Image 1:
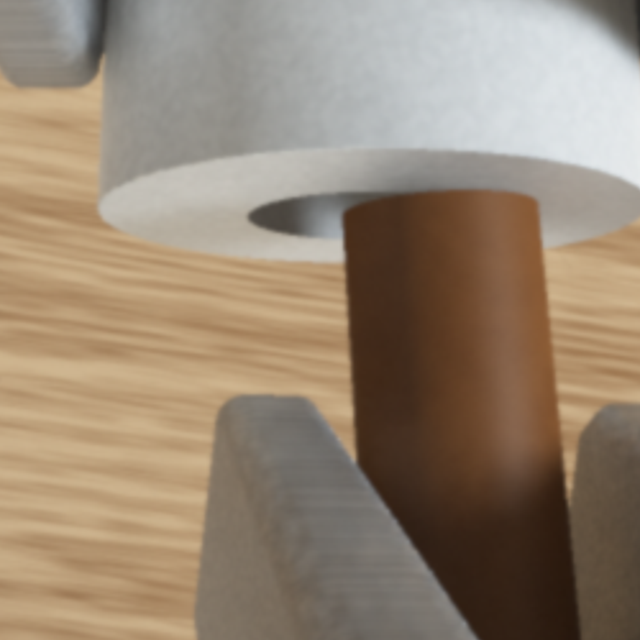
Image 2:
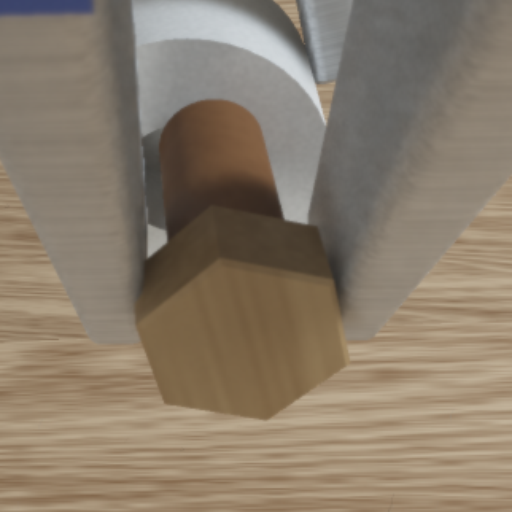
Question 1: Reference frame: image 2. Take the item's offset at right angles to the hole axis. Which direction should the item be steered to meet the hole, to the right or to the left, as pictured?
It should be steered to the left.
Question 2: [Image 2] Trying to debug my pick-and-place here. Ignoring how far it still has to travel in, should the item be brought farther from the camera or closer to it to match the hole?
Farther
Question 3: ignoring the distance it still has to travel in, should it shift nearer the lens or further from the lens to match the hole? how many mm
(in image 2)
further from the lens, 5.3 mm
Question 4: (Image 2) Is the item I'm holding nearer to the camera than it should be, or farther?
It's nearer than it should be.
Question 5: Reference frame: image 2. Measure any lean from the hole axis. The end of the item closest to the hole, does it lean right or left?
It leans left.
